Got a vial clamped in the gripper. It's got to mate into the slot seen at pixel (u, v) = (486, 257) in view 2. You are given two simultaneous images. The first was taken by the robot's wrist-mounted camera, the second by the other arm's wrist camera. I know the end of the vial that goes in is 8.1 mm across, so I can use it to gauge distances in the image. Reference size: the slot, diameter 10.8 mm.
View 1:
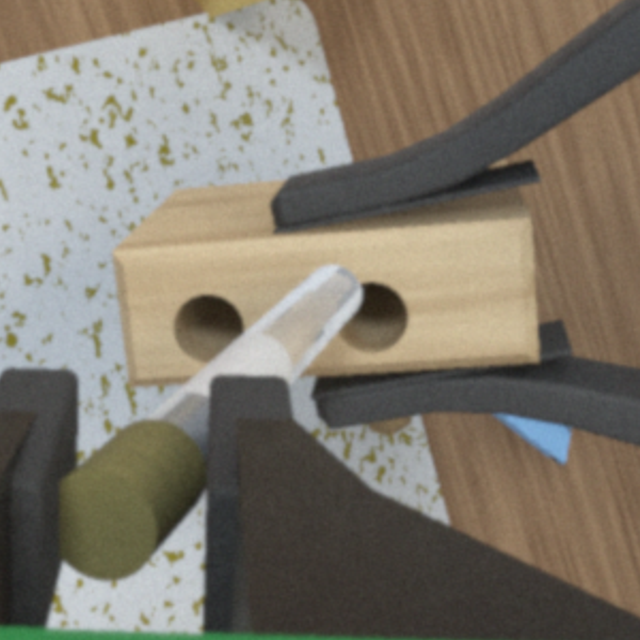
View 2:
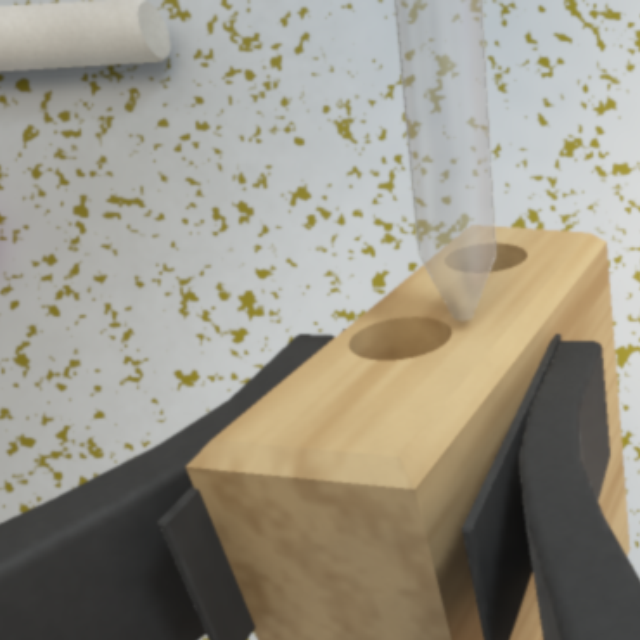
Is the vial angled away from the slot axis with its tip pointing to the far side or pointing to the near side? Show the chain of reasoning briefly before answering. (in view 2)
If it were straight, the vial would be seen about 66° from end-on
It's seen about 73° from end-on
Its rear end leans 73 - 66 = 7° to the far side, so its tip points to the near side
So: near side

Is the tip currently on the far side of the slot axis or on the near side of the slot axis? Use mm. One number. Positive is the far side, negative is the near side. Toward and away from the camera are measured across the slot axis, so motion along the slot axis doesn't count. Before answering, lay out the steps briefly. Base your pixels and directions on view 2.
View 2: tip at (462,317), slot at (486,257)
View 1: tip at (343,282), slot at (208,329)
Let g be the gap along the axis, d the offset away from view 2's camera, and s the offset to the right in view 2
s ≈ -3.9 mm
In view 2 it looks -6.4 mm out along the axis: 0.94 g + 0.35 d + 0.01 s = -6.4
In view 1 it looks -15.5 mm out along the axis: 0.29 g + 0.83 d - 0.47 s = -15.5
Solving: g = 1.2 mm, d = -21.3 mm
So: -21.3

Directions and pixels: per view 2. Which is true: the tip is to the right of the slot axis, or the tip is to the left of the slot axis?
left
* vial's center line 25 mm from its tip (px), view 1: (304,322)
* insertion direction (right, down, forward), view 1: [0.15, -0.25, 0.96]
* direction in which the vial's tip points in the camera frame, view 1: [0.30, -0.23, 0.93]
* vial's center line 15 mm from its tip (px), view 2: (452,180)
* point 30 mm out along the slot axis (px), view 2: (447,9)
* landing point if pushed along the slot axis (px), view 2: (464,328)
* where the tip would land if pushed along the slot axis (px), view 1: (344,280)

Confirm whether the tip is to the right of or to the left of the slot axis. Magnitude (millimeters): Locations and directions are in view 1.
right, 20.0 mm

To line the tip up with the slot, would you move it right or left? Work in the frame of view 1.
left
